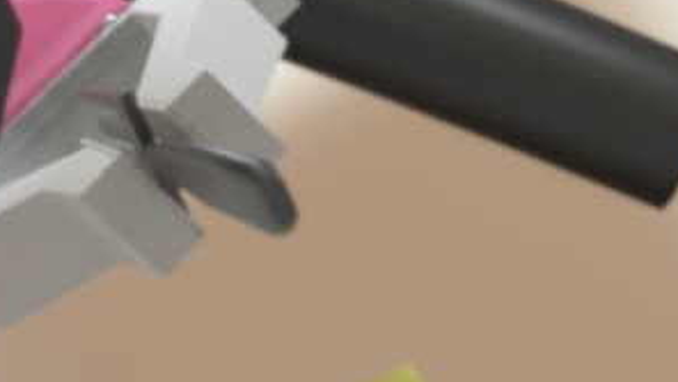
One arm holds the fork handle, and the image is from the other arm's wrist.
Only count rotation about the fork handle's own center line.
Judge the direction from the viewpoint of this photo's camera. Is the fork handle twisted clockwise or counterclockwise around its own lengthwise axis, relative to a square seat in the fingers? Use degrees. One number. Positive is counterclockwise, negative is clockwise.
-20.6
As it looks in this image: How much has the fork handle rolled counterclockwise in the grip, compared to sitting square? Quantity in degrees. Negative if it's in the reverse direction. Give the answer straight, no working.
-20.6
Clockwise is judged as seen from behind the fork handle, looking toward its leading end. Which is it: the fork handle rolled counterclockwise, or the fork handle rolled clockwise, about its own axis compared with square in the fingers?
Counterclockwise
